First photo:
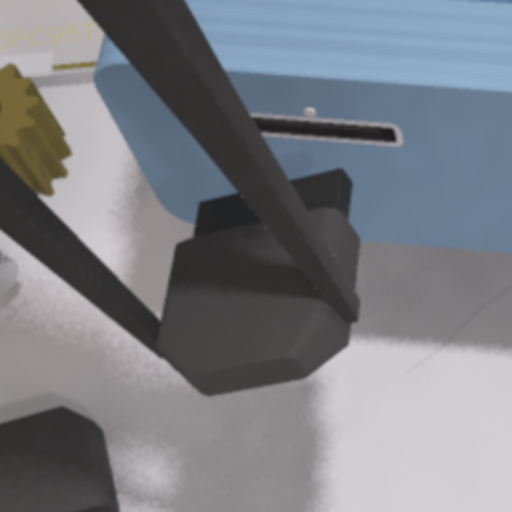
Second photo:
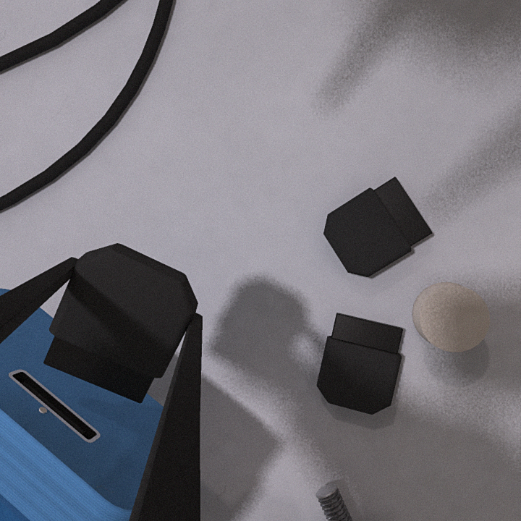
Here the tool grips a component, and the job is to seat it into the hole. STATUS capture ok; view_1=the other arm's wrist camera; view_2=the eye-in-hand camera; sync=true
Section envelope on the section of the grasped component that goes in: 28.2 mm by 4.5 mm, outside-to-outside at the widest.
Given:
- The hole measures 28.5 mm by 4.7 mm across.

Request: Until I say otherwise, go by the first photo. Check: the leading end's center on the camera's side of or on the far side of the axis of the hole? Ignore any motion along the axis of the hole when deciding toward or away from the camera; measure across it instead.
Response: Far side
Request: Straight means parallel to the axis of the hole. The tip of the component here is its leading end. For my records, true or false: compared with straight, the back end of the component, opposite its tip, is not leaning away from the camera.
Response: True
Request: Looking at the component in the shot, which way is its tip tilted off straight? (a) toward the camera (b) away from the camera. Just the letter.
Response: b
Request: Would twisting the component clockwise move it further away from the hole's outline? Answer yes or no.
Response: No
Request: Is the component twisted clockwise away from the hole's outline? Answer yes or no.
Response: No
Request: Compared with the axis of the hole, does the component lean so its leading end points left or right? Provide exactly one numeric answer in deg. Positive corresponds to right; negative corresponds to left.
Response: -2
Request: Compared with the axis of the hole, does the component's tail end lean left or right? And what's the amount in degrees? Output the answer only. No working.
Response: 2 deg right
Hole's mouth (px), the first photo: (315, 129)
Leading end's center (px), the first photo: (275, 192)
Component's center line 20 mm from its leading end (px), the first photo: (260, 285)
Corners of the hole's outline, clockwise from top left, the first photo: (232, 114), (394, 127), (397, 142), (238, 130)
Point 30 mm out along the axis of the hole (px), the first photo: (286, 283)
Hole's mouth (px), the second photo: (54, 404)
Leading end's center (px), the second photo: (95, 380)
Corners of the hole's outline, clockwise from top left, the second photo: (11, 375), (22, 371), (97, 434), (88, 440)
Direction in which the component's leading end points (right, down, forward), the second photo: [-0.46, 0.85, 0.26]
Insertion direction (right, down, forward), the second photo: [-0.57, 0.82, 0.10]
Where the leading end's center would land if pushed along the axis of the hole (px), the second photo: (71, 415)
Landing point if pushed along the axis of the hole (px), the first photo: (287, 130)
